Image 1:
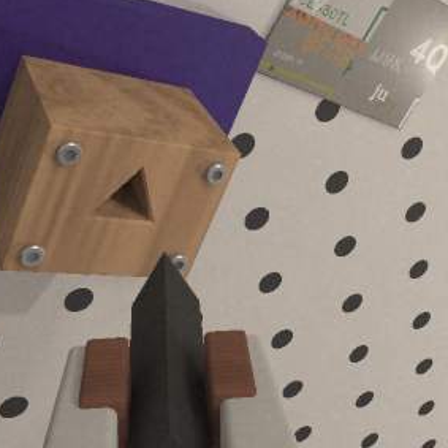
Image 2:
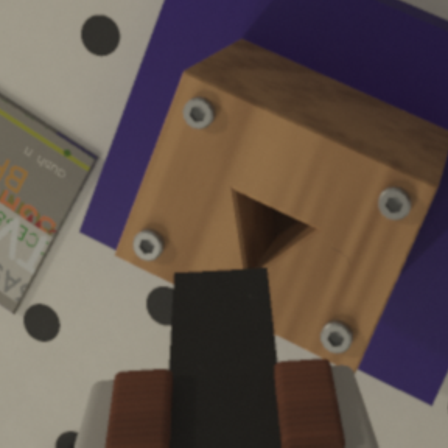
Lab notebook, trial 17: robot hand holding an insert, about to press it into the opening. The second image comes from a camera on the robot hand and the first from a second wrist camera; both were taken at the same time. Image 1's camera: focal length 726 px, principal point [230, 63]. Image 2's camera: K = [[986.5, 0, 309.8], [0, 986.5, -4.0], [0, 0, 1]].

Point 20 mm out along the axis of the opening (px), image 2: [232, 278]
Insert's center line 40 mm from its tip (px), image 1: [169, 439]
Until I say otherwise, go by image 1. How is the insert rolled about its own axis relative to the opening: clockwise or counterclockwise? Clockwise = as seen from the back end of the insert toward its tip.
Counterclockwise
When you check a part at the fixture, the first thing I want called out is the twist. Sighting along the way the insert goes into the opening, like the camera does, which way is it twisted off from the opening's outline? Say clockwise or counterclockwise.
counterclockwise
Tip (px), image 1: [165, 284]
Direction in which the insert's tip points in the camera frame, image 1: [-0.10, -0.28, 0.95]
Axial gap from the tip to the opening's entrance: 27 mm
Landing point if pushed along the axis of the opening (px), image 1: [126, 206]
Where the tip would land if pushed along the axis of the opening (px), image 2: [268, 228]
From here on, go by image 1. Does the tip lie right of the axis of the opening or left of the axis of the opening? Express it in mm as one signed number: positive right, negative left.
-1
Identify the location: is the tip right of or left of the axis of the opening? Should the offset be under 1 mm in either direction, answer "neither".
neither
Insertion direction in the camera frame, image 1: [-0.40, -0.42, 0.81]
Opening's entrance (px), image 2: [266, 233]
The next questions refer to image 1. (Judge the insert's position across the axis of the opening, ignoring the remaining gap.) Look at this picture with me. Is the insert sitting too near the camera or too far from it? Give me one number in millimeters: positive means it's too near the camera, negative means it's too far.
-1 mm
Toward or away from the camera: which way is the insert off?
Away from the camera
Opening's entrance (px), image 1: [128, 203]
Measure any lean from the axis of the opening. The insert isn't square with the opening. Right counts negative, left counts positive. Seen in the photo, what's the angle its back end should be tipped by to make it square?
-14°
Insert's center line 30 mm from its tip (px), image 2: [225, 435]
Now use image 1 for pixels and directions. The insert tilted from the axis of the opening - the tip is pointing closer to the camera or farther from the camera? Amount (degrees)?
Farther, 16°
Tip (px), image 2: [221, 291]
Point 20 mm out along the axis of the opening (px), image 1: [155, 258]
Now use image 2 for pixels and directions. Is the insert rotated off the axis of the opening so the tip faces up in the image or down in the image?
Up
